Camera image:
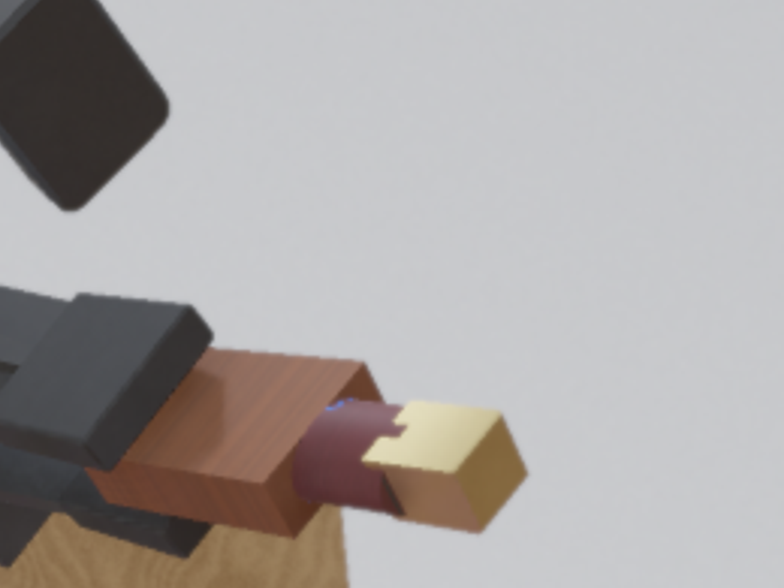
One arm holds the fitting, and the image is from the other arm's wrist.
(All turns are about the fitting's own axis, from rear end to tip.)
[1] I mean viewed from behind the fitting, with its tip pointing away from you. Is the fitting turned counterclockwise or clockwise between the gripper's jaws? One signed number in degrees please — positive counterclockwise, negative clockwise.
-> +6
